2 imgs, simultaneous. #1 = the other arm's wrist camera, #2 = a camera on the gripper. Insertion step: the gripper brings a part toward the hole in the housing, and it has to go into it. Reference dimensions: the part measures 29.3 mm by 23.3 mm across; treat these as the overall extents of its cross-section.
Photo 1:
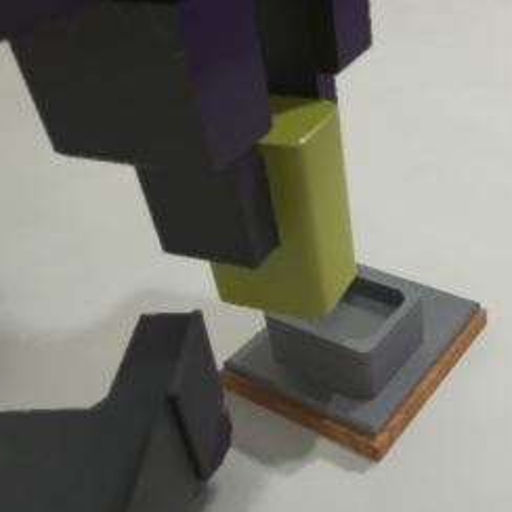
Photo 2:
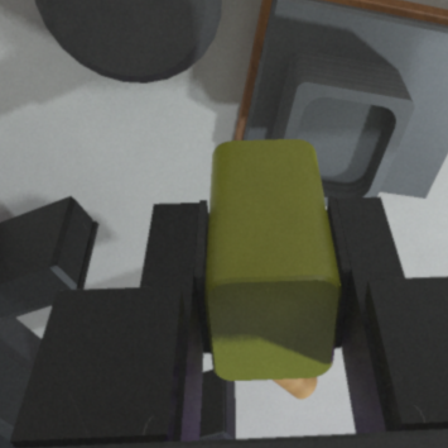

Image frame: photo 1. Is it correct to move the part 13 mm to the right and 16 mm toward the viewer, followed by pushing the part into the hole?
Not yet. That move goes the wrong way. Roll the part 12° clockwise, as seen from its rear end. Shift the part 13 mm to the right and 16 mm away from the viewer. Then push it straight in.
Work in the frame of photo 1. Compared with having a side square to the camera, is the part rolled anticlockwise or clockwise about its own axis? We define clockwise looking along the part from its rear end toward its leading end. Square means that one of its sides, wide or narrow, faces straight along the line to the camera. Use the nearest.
clockwise
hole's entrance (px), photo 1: [343, 301]
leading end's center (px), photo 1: [289, 284]
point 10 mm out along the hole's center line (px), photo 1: [339, 273]
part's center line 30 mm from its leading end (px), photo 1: [267, 171]
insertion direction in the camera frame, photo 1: [0.04, 0.76, 0.65]
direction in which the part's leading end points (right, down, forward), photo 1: [0.04, 0.76, 0.65]
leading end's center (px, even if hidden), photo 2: [264, 191]
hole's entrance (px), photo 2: [338, 152]
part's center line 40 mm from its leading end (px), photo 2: [272, 325]
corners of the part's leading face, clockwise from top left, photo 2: [213, 142], [314, 139], [308, 234], [220, 237]
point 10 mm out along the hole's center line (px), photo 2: [343, 174]
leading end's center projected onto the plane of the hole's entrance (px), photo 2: [261, 144]
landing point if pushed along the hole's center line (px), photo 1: [301, 345]
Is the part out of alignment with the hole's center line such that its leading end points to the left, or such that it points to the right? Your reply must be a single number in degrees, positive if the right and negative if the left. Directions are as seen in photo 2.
0
